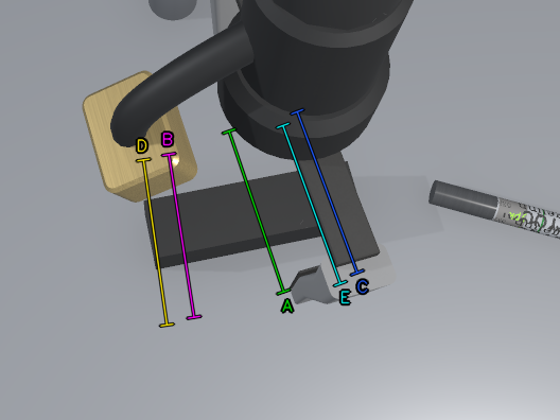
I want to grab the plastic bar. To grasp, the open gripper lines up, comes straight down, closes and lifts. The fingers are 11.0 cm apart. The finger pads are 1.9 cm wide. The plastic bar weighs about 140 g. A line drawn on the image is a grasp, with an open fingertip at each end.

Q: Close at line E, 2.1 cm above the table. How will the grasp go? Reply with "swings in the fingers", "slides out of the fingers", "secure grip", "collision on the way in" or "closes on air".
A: secure grip
